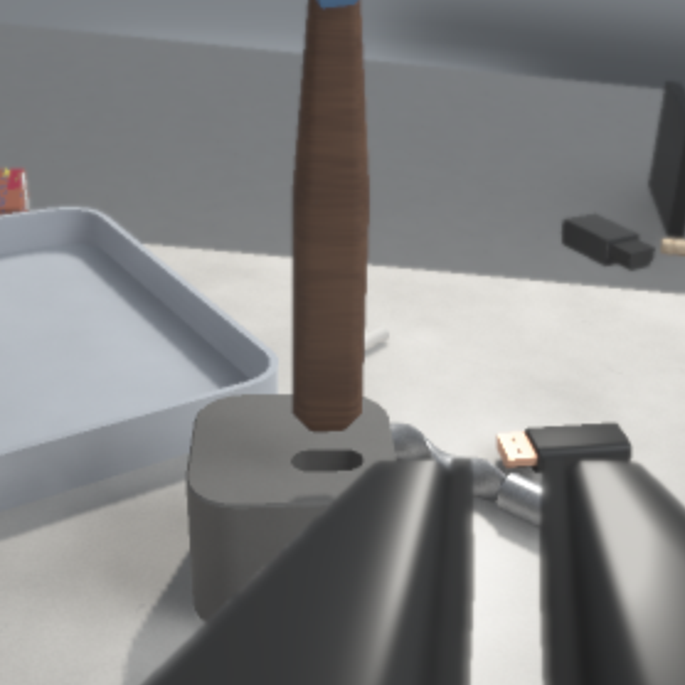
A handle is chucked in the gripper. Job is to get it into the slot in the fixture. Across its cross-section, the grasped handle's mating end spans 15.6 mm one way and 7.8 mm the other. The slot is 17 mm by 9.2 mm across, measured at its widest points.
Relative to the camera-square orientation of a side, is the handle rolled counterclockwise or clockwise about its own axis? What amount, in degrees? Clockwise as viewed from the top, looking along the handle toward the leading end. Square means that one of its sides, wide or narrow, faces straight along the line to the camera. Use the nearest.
5 degrees counterclockwise
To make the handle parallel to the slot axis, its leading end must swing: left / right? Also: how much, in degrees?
0 degrees
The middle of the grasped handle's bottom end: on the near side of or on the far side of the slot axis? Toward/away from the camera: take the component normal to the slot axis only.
Near side
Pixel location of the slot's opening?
(327, 460)
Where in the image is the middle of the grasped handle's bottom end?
(327, 426)
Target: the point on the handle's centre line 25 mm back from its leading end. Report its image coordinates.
(329, 328)
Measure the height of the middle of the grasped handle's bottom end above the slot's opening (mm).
11.1
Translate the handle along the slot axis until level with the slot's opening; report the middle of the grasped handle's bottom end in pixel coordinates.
(326, 466)
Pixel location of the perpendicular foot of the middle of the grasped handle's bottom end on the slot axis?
(328, 420)
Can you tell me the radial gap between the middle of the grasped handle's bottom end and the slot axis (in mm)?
2.6
